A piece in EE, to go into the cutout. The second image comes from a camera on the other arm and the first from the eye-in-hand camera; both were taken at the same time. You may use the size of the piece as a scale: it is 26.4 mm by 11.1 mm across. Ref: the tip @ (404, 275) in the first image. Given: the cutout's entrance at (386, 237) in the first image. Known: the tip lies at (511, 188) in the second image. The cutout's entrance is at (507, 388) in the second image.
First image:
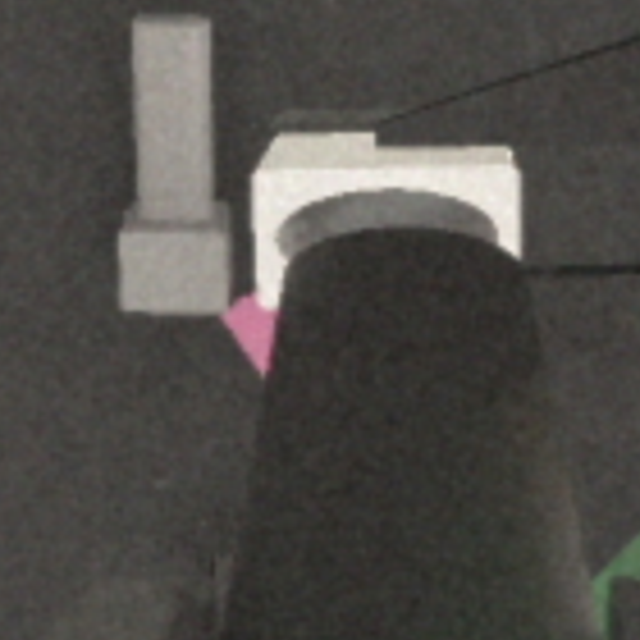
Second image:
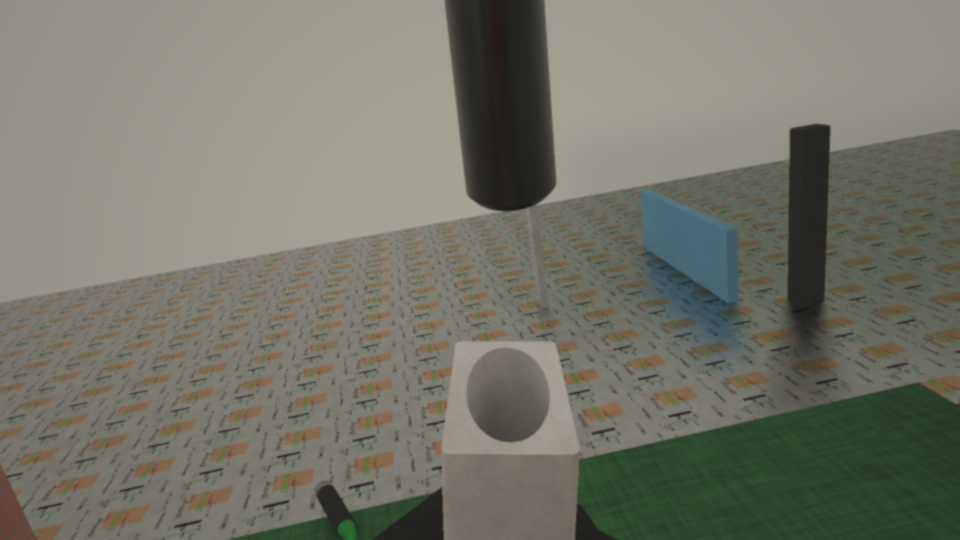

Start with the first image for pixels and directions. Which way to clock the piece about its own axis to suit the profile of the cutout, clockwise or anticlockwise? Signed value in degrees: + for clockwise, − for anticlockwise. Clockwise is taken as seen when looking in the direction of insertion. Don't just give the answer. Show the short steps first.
Across its tip, its midline runs from (292, 276) to (516, 275)
Matched to the cutout, that would run from (292, 278) to (516, 273)
So it's rolled about 1° clockwise
So: -1

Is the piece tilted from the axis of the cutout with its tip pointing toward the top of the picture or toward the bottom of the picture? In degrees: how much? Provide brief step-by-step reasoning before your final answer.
Tip at (404, 275)
50 mm back along its center line: (407, 426)
If it were straight, that would be at (402, 370)
The difference has a component of 56.6 px toward the bottom of the picture
At about 11.31 px/mm, that's 56.6 / 11.31 = 5.0 mm
Its rear end leans asin(5.0 / 50) = 6° that way, so its tip points toward the top of the picture
So: 6 degrees up

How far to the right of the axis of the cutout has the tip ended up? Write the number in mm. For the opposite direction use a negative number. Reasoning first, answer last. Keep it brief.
Tip at (404, 275), cutout at (386, 237)
Gap along the axis ≈ 29.1 mm
Pushed straight in, it lands at (405, 236)
Its miss has a component of 18.3 px to the right
Scale that way ≈ 8.27 px/mm
Offset = 18.3 / 8.27 = 2.2 mm
So: 2.2

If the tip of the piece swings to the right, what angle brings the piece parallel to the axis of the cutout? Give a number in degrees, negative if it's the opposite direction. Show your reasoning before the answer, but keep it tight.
Tip at (404, 275)
50 mm back along its center line: (407, 426)
If it were straight, that would be at (402, 370)
The difference has a component of 4.1 px to the right
At about 11.48 px/mm, that's 4.1 / 11.48 = 0.4 mm
Its rear end leans asin(0.4 / 50) = 0° that way
So: 0

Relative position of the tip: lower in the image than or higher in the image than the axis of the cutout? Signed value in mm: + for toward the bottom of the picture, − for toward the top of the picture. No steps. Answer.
-0.2
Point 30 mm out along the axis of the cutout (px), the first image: (383, 279)
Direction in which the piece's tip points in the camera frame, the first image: [-0.01, -0.43, 0.90]
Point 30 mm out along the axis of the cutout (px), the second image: (510, 177)
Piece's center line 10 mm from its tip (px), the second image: (504, 105)
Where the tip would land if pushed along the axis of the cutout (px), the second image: (509, 395)

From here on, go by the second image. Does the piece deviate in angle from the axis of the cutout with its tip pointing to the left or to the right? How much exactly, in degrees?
6 degrees right

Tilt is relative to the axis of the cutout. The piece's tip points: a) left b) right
b
